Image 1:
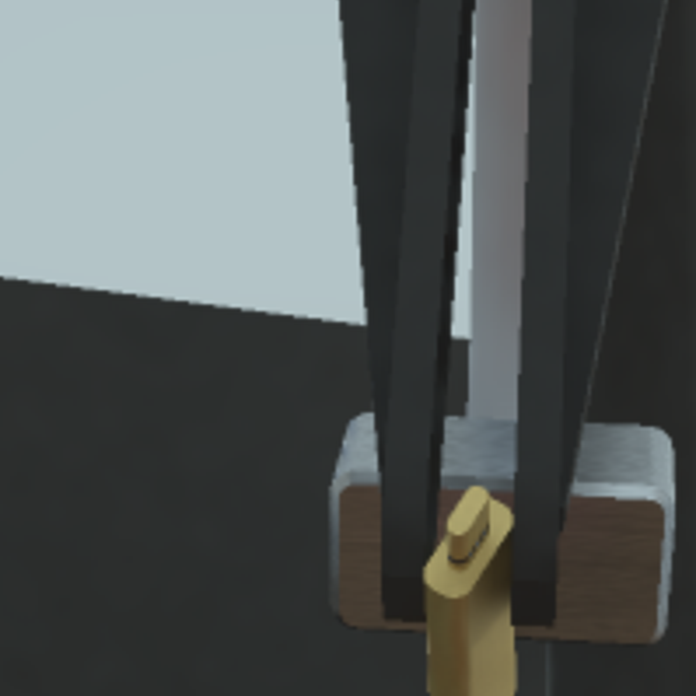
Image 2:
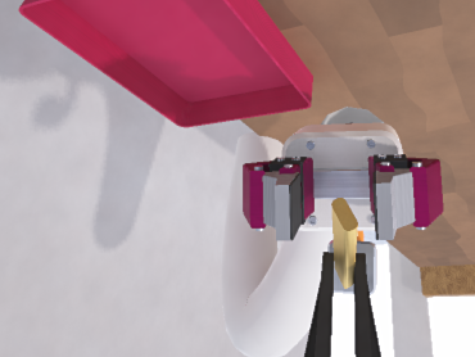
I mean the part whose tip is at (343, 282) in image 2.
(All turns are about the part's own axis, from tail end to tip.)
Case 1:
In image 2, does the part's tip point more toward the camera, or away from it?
Away
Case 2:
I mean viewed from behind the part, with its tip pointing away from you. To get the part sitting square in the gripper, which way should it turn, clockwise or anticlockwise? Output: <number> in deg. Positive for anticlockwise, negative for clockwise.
-28
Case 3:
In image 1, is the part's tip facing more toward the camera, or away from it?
Toward
